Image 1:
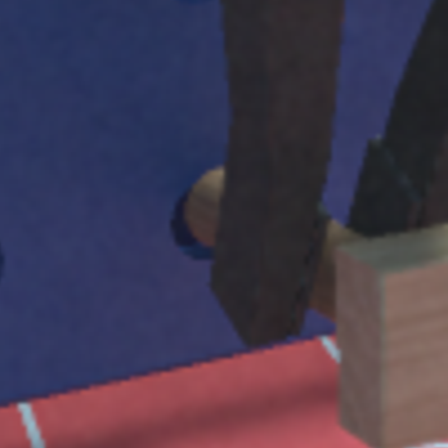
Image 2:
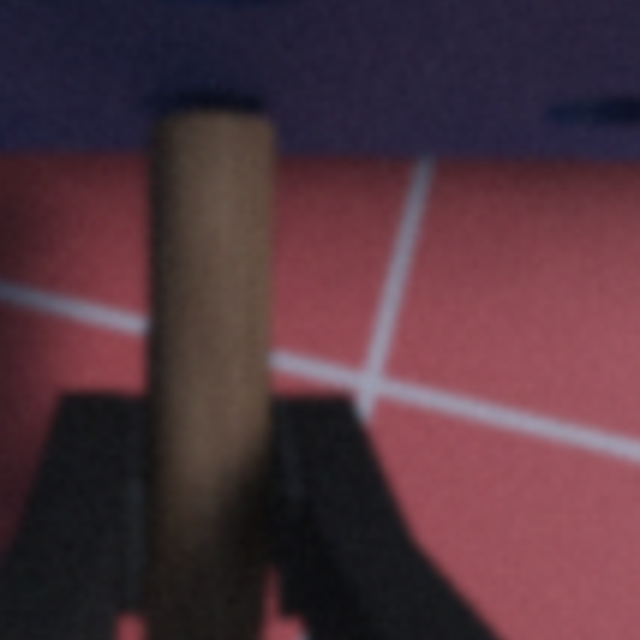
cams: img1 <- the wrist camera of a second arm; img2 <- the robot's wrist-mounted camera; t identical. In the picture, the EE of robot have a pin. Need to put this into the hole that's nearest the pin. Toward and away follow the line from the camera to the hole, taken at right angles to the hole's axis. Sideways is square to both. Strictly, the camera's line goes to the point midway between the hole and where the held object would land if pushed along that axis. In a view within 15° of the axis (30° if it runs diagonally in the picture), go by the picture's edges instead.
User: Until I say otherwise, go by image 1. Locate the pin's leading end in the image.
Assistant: (222, 206)

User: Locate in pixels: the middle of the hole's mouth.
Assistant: (209, 219)

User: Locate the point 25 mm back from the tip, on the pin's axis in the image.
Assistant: (303, 253)

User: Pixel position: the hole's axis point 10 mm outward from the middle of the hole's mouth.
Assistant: (240, 238)

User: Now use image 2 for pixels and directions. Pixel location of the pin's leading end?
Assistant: (210, 129)

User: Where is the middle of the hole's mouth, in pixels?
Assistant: (201, 106)

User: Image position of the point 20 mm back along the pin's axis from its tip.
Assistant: (207, 349)

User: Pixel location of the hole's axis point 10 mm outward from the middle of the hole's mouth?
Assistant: (199, 214)

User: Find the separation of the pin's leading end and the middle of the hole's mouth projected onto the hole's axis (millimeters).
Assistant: 2.6

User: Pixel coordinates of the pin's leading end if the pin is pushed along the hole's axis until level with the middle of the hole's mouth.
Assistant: (211, 99)

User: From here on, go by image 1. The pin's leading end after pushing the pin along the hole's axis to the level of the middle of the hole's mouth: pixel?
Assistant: (214, 202)

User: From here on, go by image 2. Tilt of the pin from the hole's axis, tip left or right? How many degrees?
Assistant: 0°
